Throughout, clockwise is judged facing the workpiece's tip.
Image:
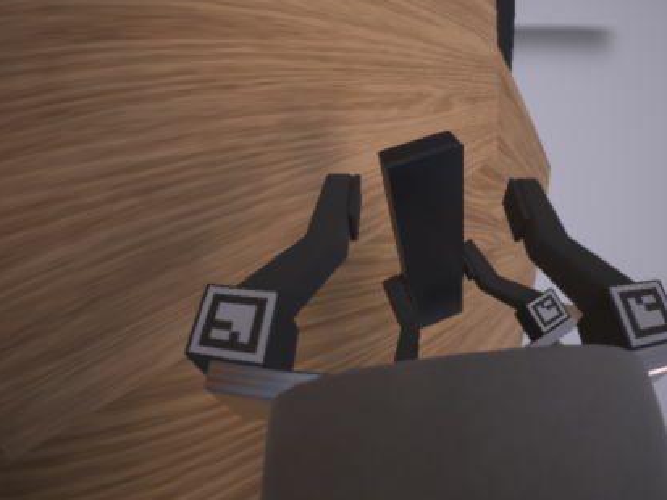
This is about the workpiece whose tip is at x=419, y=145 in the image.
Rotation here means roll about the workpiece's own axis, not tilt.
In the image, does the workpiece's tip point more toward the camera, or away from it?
Toward

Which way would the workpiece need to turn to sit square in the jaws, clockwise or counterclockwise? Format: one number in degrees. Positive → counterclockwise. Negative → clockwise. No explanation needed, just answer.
+5.0

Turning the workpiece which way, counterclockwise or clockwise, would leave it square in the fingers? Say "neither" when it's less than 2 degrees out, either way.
Counterclockwise
